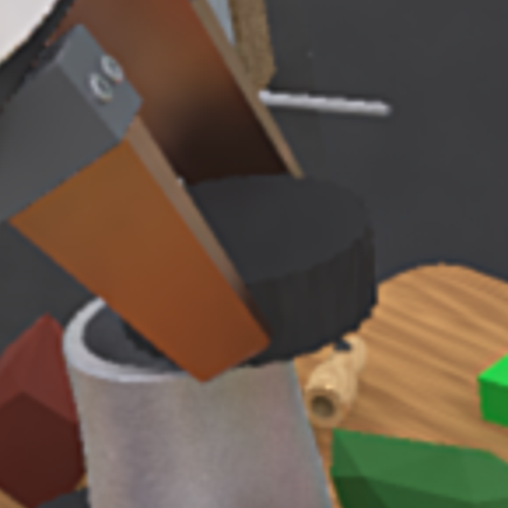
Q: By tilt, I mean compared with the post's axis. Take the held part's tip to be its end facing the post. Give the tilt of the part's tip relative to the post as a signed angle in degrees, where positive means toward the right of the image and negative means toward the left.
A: -2°
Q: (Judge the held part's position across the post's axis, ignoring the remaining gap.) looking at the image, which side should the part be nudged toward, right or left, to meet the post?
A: left
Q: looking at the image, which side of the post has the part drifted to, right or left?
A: right
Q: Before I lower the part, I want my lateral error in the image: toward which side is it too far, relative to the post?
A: The right.
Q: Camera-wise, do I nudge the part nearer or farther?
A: farther
